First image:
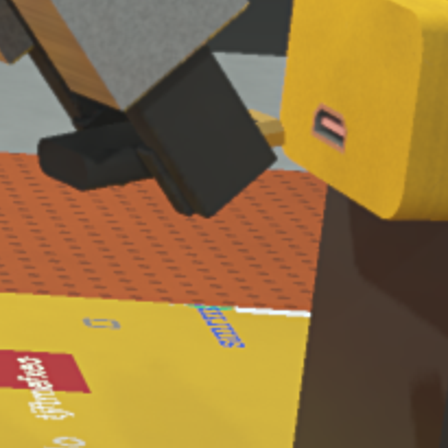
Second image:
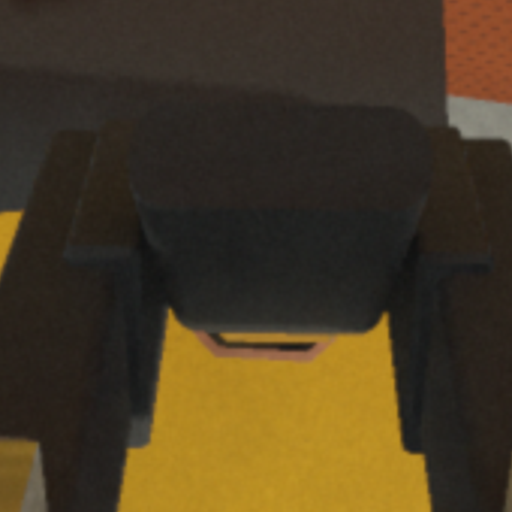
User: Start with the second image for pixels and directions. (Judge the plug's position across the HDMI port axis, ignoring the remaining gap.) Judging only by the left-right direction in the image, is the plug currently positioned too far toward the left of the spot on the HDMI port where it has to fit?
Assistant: Yes
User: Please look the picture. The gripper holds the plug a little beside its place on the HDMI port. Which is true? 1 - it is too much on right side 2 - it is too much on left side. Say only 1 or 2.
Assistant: 2
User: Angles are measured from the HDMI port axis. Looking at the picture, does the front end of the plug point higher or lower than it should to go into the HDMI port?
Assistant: lower
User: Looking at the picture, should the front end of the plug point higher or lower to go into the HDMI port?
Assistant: higher
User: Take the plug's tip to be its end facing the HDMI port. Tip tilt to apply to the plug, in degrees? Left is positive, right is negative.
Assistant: +9°
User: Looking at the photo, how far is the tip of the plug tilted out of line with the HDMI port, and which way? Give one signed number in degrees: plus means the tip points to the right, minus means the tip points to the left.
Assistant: 9°
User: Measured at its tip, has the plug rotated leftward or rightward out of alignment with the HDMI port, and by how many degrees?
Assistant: Rightward, 9°
